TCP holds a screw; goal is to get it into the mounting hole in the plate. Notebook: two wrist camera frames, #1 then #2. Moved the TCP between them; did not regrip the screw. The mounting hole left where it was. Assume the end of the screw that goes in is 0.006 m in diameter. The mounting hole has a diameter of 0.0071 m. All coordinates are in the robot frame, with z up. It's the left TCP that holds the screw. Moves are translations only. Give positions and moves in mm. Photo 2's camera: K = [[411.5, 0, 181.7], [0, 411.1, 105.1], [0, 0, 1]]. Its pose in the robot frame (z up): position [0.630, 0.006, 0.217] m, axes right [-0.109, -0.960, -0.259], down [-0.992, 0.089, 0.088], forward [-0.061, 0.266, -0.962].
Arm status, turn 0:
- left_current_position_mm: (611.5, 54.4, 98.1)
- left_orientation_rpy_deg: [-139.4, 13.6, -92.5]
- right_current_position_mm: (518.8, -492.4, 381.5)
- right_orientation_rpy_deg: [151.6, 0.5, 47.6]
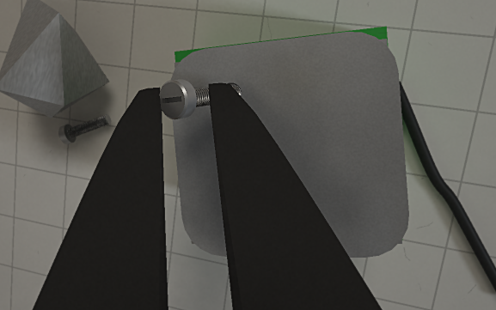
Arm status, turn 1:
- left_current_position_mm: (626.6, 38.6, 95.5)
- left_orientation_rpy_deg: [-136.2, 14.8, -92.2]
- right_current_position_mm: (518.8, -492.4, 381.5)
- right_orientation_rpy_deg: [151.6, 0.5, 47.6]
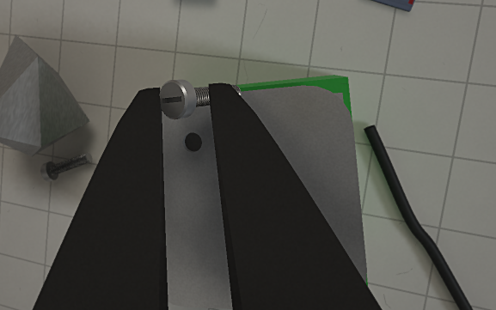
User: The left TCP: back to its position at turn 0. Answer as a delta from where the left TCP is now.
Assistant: (-15.1, 15.8, 2.6)
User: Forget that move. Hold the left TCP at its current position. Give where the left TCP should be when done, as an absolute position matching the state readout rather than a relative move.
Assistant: (626.6, 38.6, 95.5)
